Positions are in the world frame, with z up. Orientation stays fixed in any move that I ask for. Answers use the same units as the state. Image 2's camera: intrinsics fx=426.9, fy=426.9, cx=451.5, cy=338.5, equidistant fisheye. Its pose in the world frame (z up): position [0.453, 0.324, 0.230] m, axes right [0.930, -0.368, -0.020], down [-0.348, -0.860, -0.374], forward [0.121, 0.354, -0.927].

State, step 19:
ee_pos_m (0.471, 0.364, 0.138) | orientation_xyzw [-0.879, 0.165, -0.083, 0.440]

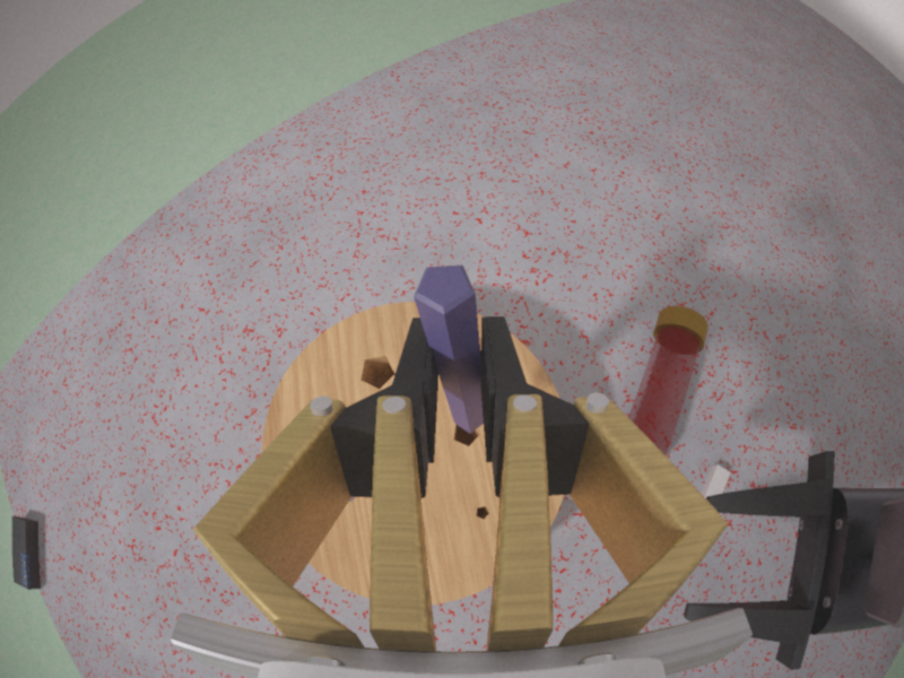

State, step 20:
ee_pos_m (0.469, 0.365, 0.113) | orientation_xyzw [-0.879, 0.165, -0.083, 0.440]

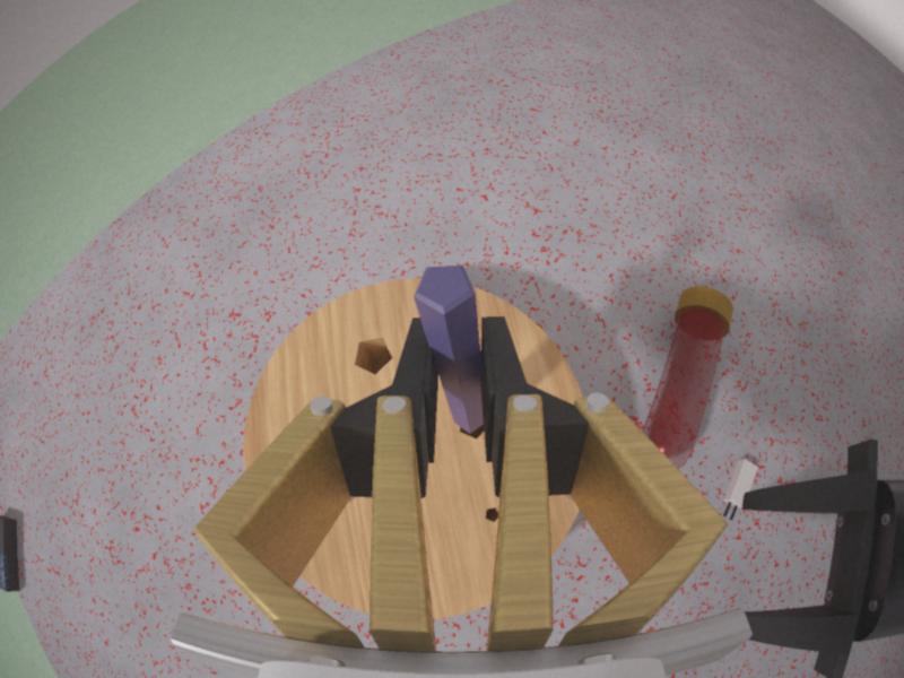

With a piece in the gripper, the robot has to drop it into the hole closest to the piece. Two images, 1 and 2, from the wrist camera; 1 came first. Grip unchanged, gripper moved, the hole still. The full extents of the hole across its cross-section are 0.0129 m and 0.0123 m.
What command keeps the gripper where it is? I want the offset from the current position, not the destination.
(0.000, 0.000, 0.000)
